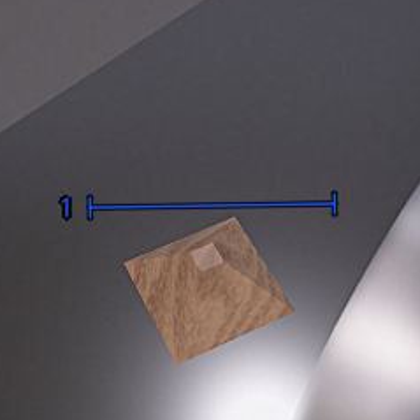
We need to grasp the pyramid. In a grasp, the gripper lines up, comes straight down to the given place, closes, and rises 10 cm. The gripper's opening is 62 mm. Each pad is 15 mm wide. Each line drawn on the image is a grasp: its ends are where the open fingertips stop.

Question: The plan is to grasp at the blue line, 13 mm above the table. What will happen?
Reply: The fingers miss it, and close on air.
